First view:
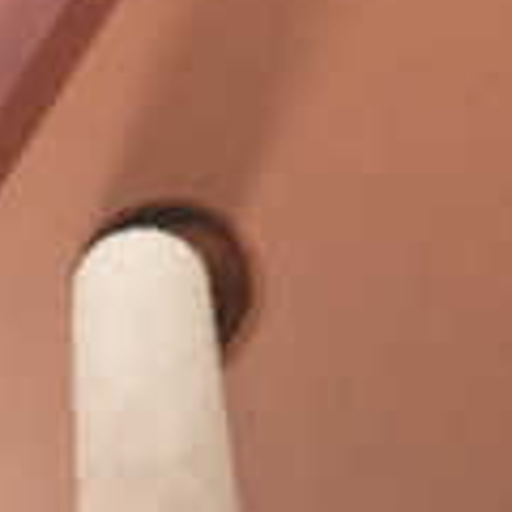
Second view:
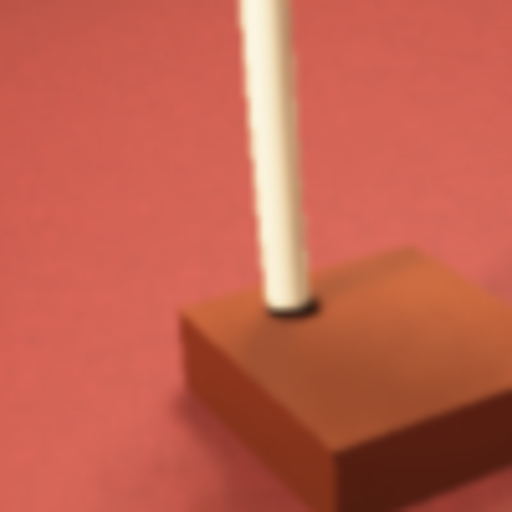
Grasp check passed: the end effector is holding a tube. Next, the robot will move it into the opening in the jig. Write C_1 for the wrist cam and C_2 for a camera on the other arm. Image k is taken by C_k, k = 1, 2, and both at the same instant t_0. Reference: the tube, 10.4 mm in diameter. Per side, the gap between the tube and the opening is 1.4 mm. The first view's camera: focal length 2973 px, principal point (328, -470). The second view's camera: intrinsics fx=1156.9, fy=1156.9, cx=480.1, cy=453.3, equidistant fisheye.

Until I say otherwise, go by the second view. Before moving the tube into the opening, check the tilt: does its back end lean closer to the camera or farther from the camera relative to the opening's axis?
closer
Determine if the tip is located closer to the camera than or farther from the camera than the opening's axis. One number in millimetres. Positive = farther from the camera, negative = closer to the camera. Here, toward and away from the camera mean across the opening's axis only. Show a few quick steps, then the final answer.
The second view: tip at (288, 297), opening at (294, 306)
The first view: tip at (140, 292), opening at (168, 293)
Let g be the gap along the axis, d the offset away from the second view's camera, and s the offset to the right in the second view
s ≈ -1.5 mm
In the second view it looks 2.3 mm out along the axis: 0.89 g + 0.45 d = 2.3
In the first view it looks -0.3 mm out along the axis: 0.36 g - 0.86 d - 0.37 s = -0.3
Solving: g = 1.7 mm, d = 1.7 mm
Final answer: 1.7
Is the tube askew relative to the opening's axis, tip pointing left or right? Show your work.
Tip at (288, 297)
50 mm back along its center line: (273, 112)
If it were straight, that would be at (283, 105)
The difference has a component of 10.2 px left
At about 4.34 px/mm, that's 10.2 / 4.34 = 2.4 mm
Its back end leans asin(2.4 / 50) = 3° that way, so its tip points right
Final answer: right
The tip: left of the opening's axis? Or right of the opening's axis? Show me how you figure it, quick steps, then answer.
Tip at (288, 297), opening at (294, 306)
Gap along the axis ≈ 1.8 mm
Pushed straight in, it lands at (288, 303)
Its miss has a component of 6.0 px left
Scale that way ≈ 3.98 px/mm
Offset = 6.0 / 3.98 = 1.5 mm
Final answer: left
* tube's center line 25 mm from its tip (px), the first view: (154, 458)
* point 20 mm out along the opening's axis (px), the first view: (180, 396)
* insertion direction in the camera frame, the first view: [-0.10, -0.11, 0.99]
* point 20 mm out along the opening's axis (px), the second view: (292, 232)
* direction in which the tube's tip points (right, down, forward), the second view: [-0.02, 0.77, 0.64]
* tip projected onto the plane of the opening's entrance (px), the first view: (139, 284)
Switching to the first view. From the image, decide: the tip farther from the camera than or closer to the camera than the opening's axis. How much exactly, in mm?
closer, 1.0 mm
